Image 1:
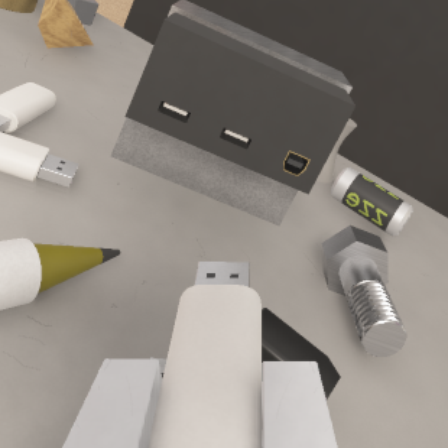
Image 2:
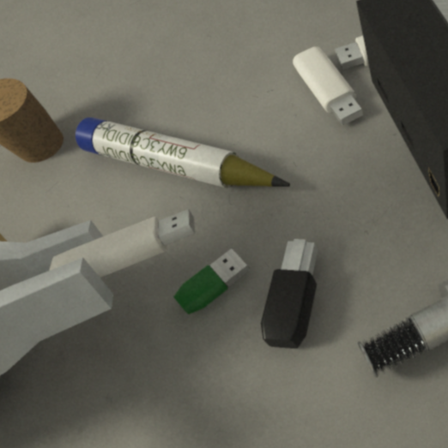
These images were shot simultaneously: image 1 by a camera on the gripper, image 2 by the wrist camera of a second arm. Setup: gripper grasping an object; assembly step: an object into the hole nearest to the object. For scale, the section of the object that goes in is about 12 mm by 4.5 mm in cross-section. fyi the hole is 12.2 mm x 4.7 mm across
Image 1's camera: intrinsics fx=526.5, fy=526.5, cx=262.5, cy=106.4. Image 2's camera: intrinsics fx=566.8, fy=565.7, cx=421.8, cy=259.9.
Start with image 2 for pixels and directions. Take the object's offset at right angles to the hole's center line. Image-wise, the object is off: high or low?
Low
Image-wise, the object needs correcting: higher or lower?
Higher
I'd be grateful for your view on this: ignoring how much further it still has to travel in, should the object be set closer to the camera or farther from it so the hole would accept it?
farther
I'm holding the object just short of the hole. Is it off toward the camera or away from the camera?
It's off toward the camera.
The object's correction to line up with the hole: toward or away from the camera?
Away
